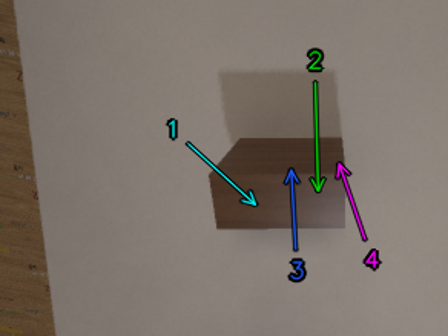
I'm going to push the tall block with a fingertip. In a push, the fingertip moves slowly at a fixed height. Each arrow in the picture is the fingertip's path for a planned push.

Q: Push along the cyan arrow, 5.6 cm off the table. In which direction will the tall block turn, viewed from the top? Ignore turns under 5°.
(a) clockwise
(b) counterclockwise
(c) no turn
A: b
